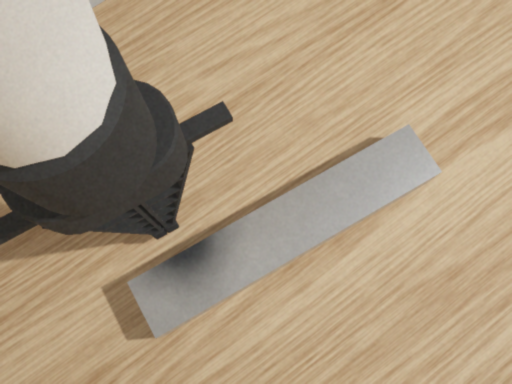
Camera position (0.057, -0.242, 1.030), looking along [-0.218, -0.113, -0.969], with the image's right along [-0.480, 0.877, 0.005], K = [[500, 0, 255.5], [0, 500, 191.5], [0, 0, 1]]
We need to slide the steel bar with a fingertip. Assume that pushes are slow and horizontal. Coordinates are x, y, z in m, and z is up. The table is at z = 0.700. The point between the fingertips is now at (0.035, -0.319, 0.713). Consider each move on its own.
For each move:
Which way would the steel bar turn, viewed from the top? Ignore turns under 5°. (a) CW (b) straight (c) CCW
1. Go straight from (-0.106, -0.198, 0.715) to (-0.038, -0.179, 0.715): a
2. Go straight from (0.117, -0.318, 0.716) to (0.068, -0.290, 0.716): b
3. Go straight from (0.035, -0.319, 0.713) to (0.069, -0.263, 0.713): c
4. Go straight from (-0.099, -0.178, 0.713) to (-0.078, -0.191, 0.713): b
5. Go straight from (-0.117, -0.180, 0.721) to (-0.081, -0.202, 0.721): b
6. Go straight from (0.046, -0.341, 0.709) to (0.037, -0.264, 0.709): c
